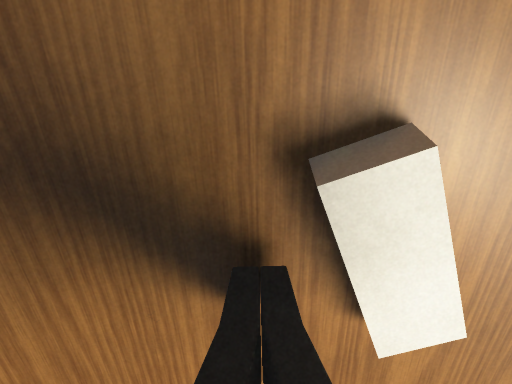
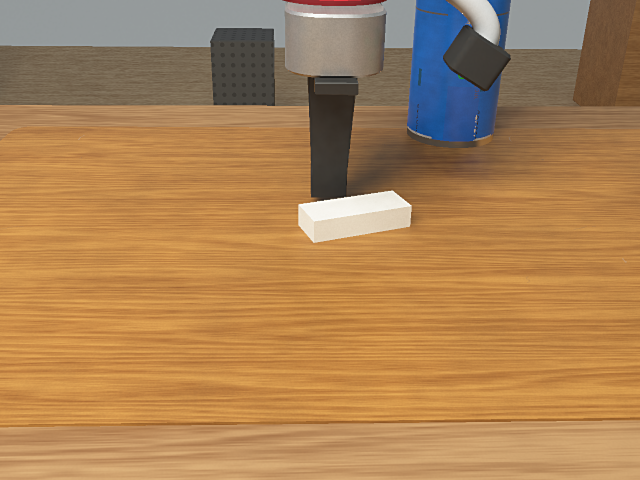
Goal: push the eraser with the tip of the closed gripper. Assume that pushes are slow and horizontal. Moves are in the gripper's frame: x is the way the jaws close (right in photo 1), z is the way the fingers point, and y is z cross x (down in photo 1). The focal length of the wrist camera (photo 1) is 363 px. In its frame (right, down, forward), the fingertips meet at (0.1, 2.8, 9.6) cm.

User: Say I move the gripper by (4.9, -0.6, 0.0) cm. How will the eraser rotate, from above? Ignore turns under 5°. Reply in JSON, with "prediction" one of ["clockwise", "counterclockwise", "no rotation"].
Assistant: {"prediction": "counterclockwise"}

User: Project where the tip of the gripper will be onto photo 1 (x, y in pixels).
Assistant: (449, 276)

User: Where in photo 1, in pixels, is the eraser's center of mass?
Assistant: (393, 254)

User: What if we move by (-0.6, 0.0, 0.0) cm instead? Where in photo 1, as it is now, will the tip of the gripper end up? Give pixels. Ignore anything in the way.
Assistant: (238, 296)
